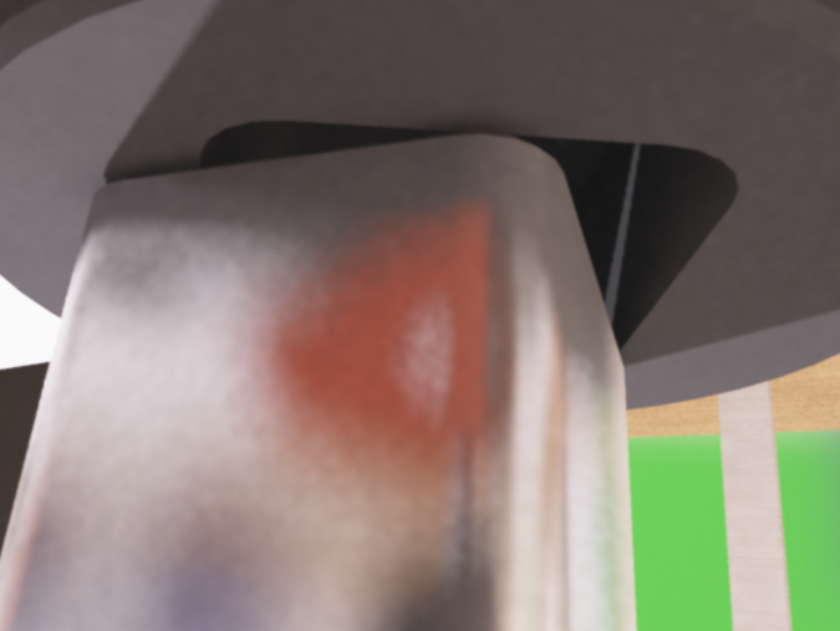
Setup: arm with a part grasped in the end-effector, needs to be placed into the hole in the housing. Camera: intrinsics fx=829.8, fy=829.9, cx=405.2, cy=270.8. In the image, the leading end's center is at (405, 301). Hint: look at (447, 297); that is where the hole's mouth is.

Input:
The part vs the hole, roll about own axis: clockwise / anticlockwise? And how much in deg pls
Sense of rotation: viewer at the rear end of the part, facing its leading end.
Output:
20 degrees anticlockwise
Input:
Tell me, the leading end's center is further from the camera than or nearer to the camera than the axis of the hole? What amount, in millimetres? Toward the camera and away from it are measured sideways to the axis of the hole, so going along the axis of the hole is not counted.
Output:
0.1 mm nearer
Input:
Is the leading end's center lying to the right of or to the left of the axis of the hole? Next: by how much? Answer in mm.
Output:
3.2 mm left
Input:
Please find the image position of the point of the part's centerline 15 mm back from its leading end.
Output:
(391, 501)
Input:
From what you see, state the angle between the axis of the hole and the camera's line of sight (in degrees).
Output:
67
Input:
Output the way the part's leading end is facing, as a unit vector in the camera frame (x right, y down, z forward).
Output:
[0.06, -0.91, 0.42]
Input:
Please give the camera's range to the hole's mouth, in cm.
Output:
6.4 cm
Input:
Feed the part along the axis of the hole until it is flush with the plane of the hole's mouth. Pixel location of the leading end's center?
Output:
(405, 294)
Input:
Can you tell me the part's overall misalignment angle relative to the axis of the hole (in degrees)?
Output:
0
